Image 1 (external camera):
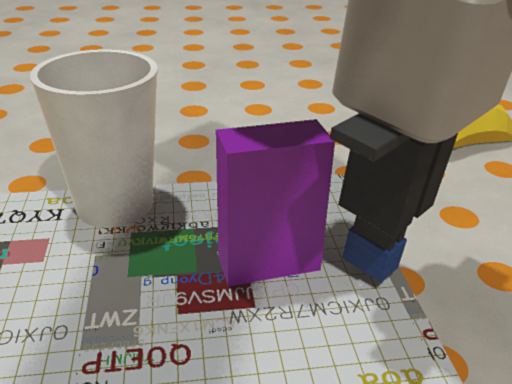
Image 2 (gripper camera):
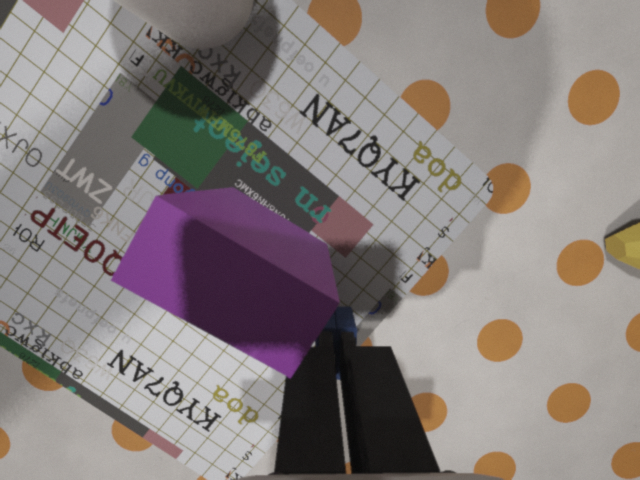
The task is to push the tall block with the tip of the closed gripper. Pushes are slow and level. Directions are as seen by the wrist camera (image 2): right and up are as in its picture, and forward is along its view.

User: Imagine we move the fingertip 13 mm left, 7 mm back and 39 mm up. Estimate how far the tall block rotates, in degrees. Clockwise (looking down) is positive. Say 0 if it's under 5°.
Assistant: -37

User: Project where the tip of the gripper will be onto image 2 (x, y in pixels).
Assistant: [305, 248]

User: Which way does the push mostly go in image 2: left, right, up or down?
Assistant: up

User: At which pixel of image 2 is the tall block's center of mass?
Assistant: [253, 256]

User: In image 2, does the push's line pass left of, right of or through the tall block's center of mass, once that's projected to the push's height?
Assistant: Right of it
